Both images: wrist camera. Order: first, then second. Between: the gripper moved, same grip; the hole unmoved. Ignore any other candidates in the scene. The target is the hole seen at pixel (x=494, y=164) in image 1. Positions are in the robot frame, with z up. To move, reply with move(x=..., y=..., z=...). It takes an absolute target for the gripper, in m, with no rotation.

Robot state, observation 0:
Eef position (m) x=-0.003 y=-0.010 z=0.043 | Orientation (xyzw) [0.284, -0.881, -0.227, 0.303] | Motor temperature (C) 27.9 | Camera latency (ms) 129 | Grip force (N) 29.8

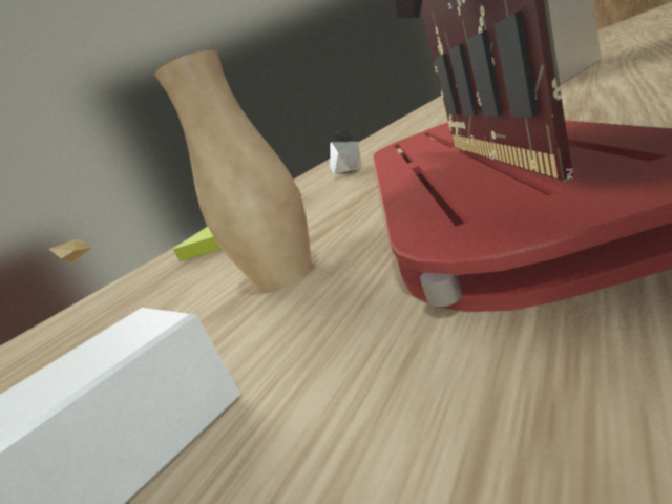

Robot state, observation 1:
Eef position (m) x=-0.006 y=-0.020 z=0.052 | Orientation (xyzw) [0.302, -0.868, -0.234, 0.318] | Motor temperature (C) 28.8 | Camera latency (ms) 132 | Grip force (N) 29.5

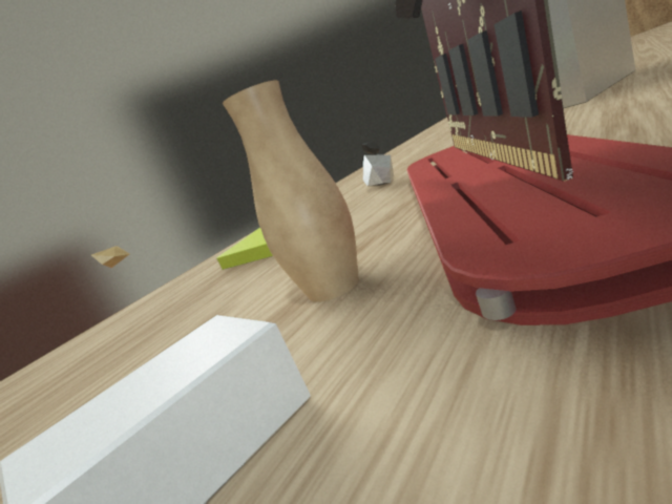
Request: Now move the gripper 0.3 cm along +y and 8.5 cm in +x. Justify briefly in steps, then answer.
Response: Now at x=-0.006 y=-0.020 z=0.052
Move by x=0.085 y=0.003 z=0.000
x: -0.006 + 0.085 = 0.079
y: -0.020 + 0.003 = -0.017
z: 0.052 + 0.000 = 0.052
Answer: move(x=0.079, y=-0.017, z=0.052)
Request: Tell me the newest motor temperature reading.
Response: 28.8 C
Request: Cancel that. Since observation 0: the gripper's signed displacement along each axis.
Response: x=-0.003 y=-0.010 z=0.009
